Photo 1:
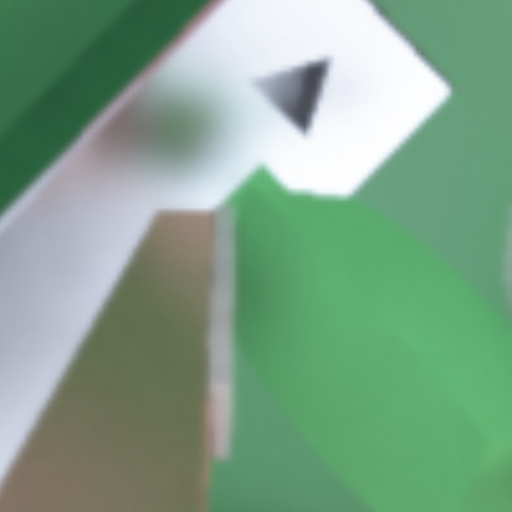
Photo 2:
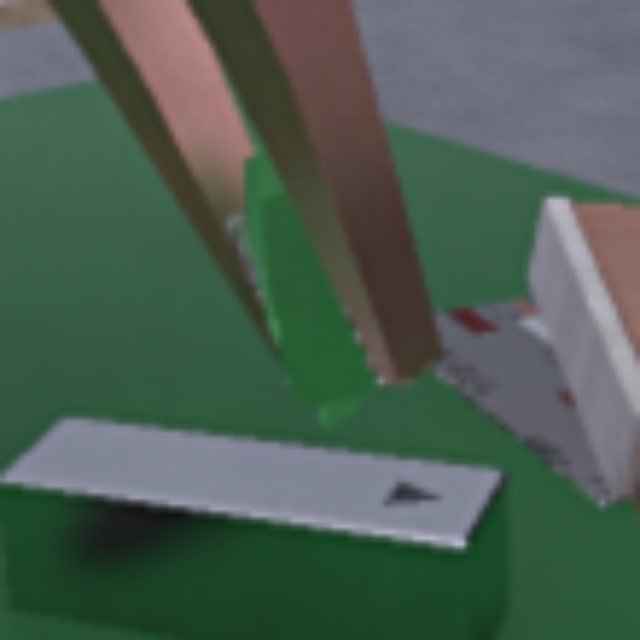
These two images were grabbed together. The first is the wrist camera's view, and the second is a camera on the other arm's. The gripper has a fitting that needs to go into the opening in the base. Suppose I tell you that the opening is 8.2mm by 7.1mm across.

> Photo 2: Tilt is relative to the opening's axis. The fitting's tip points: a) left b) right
b
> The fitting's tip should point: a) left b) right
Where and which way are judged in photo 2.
a
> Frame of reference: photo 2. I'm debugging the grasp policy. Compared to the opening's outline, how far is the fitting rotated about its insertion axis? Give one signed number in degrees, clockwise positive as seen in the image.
-30°
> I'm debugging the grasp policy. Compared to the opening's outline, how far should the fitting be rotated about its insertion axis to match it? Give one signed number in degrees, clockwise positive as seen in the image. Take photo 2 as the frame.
30°
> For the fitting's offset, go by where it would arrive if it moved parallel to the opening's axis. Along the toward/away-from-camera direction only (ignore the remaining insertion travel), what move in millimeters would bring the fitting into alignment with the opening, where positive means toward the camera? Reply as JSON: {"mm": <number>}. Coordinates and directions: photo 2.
{"mm": 3}
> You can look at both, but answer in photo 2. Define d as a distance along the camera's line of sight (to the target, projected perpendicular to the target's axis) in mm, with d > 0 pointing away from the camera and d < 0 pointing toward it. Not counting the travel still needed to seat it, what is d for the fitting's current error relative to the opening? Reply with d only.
3
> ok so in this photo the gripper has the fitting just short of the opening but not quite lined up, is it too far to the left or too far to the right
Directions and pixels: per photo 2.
too far to the left
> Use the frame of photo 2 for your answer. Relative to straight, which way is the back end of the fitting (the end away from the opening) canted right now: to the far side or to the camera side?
Camera side
